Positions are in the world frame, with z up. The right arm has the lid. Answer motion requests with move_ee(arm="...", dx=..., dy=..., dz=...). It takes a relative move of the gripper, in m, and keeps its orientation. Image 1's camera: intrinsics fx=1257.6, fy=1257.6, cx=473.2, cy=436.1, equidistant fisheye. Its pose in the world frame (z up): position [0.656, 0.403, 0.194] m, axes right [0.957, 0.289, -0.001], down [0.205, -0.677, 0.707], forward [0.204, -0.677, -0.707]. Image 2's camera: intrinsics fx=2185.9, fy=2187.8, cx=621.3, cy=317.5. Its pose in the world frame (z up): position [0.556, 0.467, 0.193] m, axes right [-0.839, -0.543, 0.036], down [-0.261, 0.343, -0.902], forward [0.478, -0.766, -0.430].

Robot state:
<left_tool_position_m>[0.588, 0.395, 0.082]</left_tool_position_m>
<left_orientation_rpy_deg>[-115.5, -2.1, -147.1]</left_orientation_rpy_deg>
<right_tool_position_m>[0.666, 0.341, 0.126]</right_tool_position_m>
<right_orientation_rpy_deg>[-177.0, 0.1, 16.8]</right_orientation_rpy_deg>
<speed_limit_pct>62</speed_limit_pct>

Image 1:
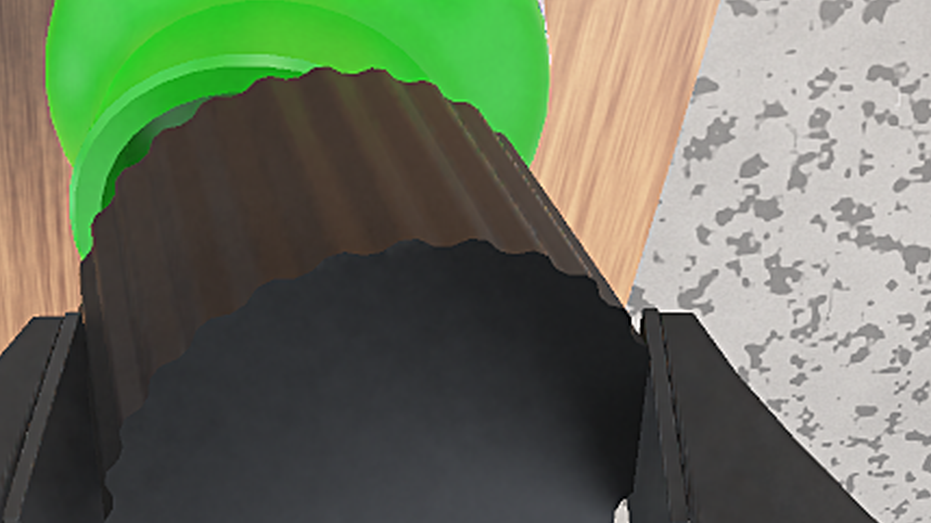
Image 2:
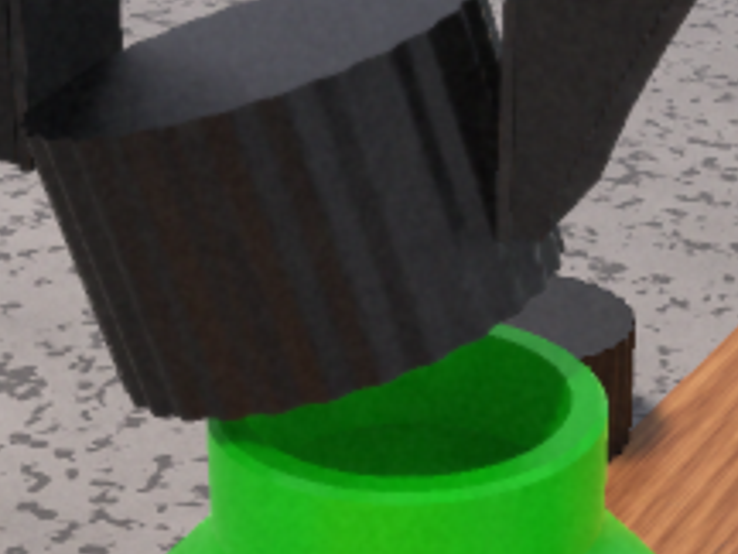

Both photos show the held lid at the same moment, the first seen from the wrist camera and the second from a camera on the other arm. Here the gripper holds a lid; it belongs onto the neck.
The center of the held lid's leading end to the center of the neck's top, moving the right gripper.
move_ee(arm="right", dx=-0.005, dy=-0.002, dz=-0.007)

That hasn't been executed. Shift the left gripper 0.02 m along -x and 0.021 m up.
move_ee(arm="left", dx=-0.020, dy=0.000, dz=0.021)

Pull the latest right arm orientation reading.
[-177.0, 0.1, 16.8]
